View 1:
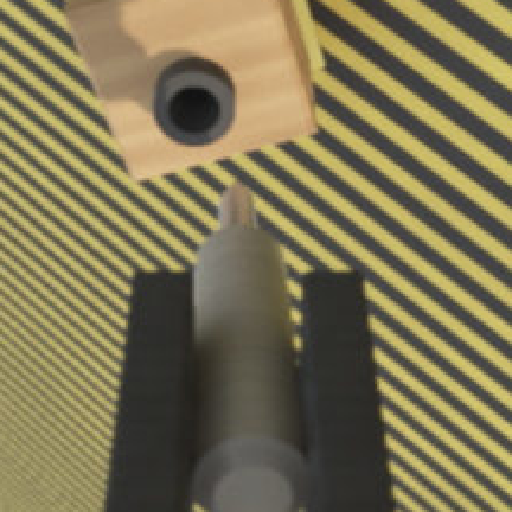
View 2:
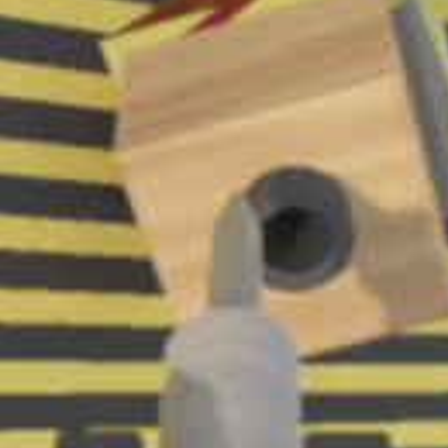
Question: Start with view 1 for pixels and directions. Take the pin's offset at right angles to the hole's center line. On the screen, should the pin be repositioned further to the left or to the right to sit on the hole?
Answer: It should be repositioned further to the left.

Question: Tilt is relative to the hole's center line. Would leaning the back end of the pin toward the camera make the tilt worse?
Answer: Yes

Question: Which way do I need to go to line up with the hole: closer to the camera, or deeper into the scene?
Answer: Closer to the camera.

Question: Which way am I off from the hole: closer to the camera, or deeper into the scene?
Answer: Deeper into the scene.

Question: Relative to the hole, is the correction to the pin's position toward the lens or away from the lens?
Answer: Toward the lens
